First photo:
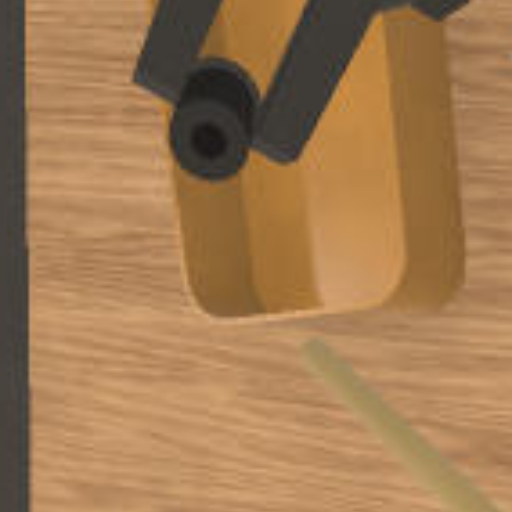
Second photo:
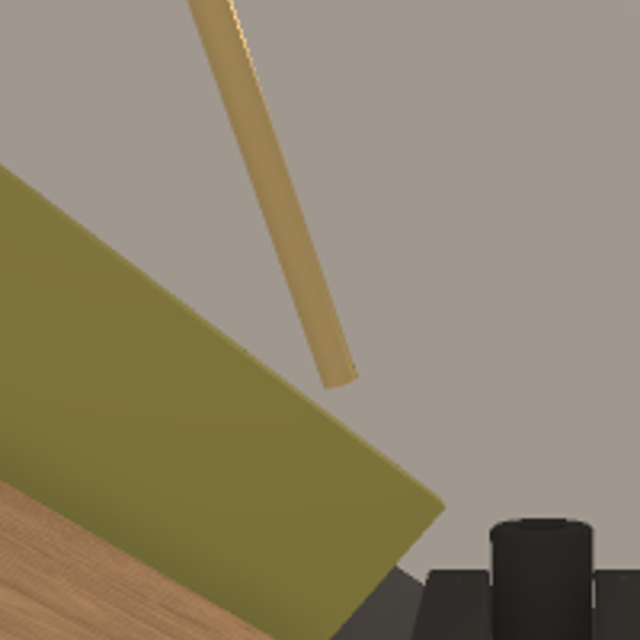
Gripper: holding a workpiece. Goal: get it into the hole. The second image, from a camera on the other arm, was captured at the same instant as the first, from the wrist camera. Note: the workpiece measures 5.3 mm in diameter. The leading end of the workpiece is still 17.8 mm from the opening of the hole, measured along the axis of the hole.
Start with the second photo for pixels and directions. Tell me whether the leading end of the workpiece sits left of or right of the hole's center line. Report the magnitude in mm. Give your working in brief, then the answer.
Leading end at [341, 382], hole at [541, 526]
Gap along the axis ≈ 17.8 mm
Pushed straight in, it lands at [347, 503]
Its miss has a component of 192.9 px left
Scale that way ≈ 7.03 px/mm
Offset = 192.9 / 7.03 = 27.4 mm
So: 27.4 mm left
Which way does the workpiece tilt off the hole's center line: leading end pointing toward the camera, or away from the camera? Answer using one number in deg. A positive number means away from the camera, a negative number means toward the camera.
9
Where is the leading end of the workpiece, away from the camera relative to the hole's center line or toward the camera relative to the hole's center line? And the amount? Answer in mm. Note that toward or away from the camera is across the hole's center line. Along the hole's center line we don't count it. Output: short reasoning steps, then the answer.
The second photo: leading end at [341, 382], hole at [541, 526]
The first photo: leading end at [314, 352], hole at [208, 141]
Let g be the gap along the axis, d the offset away from the second photo's camera, and s the offset to the right in the second photo
s ≈ -27.4 mm
In the second photo it looks 21.1 mm out along the axis: 0.98 g + 0.18 d + 0.02 s = 21.1
In the first photo it looks 28.6 mm out along the axis: 0.23 g + 0.97 d - 0.09 s = 28.6
Solving: g = 17.9 mm, d = 22.7 mm
So: 22.7 mm away
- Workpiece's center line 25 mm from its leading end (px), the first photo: [362, 400]
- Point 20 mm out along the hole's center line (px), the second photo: [541, 372]
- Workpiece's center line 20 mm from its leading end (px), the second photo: [292, 243]
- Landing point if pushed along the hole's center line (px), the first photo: [313, 319]
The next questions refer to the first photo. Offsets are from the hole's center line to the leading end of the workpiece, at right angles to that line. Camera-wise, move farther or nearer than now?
Nearer
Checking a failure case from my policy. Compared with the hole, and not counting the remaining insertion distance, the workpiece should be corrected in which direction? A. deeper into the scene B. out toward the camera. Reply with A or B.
B
